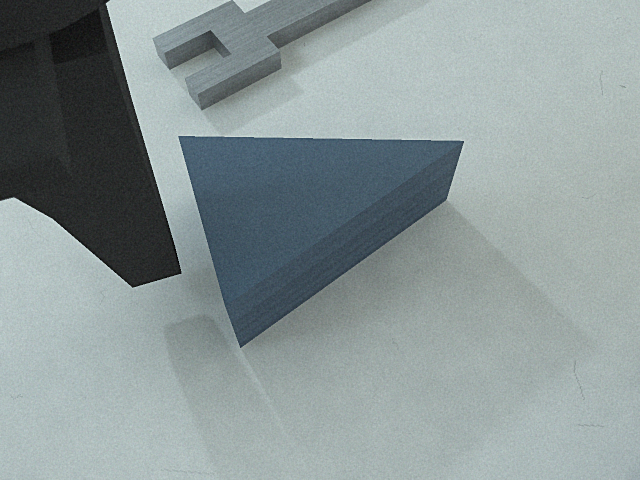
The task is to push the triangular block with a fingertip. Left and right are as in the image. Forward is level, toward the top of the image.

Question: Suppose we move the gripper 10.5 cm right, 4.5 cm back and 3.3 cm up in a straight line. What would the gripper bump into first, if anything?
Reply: The triangular block
